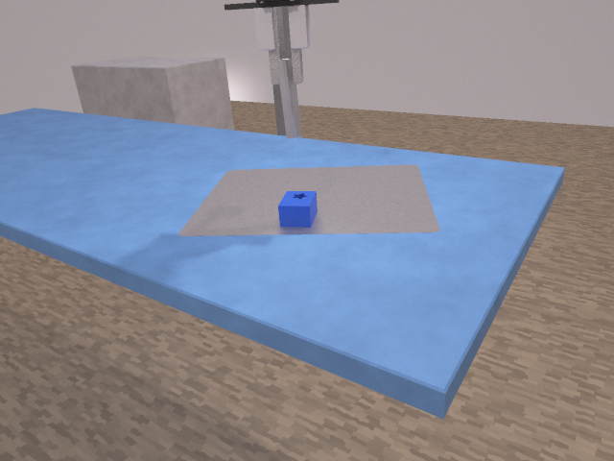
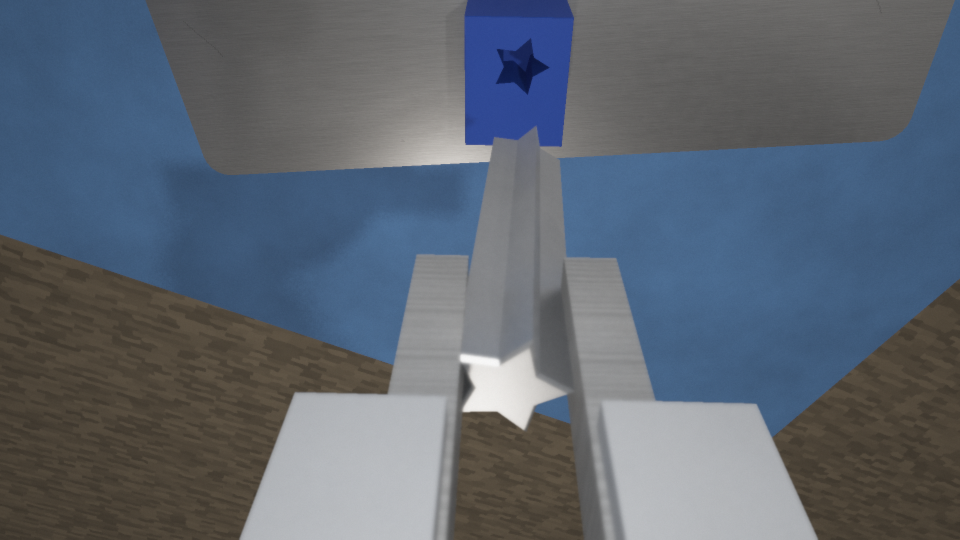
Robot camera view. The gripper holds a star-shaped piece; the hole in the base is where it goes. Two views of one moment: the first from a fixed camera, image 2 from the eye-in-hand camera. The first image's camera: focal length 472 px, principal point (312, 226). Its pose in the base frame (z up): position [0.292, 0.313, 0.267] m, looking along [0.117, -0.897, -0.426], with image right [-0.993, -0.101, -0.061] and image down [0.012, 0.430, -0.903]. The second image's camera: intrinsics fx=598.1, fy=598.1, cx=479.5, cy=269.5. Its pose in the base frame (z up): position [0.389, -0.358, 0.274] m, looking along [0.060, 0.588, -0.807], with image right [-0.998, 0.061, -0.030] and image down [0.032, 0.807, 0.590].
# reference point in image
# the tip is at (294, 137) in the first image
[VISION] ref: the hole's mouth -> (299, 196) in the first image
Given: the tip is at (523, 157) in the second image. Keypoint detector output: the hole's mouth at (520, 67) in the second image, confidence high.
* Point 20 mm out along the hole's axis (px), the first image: (298, 182)
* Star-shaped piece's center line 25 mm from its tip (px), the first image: (291, 117)
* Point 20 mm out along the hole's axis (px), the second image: (521, 83)
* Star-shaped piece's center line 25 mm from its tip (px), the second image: (520, 195)
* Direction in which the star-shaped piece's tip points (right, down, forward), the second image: [0.08, -0.54, 0.84]
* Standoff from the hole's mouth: 82 mm
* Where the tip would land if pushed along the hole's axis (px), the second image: (517, 69)
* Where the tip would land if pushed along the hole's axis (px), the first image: (298, 196)
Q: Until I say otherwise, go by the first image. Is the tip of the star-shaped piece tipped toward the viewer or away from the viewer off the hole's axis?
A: Toward
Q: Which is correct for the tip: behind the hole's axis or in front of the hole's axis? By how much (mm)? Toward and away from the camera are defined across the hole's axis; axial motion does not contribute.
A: 1 mm in front
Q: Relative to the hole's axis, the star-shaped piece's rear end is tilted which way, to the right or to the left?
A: Left
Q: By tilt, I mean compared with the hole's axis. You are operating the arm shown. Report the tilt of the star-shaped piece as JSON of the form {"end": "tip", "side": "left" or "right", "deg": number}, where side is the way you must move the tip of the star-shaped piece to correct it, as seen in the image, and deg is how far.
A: {"end": "tip", "side": "left", "deg": 2}
